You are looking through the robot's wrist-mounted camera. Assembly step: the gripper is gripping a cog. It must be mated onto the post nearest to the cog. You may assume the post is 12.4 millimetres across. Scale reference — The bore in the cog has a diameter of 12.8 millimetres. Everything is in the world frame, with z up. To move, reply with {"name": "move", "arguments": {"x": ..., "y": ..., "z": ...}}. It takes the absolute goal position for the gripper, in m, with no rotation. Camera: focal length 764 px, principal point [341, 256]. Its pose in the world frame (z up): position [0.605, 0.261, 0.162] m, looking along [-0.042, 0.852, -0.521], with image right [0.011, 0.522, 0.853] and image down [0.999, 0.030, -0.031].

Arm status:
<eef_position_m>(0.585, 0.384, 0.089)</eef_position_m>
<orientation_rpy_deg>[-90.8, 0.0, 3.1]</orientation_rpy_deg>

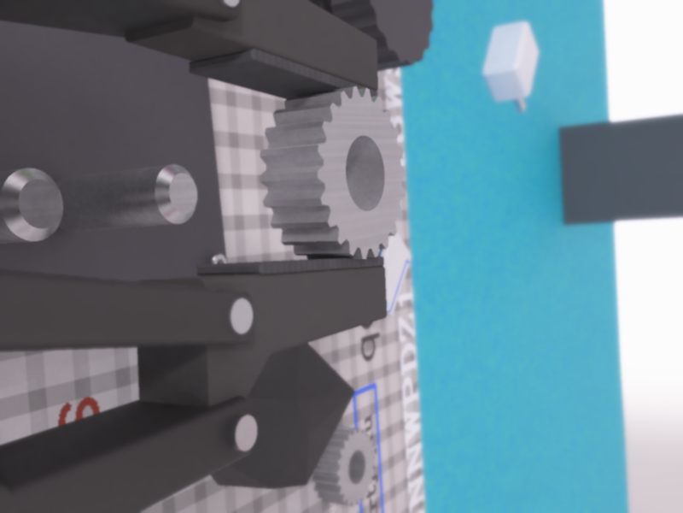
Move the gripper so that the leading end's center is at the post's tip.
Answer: {"name": "move", "arguments": {"x": 0.585, "y": 0.388, "z": 0.055}}
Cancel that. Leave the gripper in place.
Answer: {"name": "move", "arguments": {"x": 0.585, "y": 0.384, "z": 0.089}}
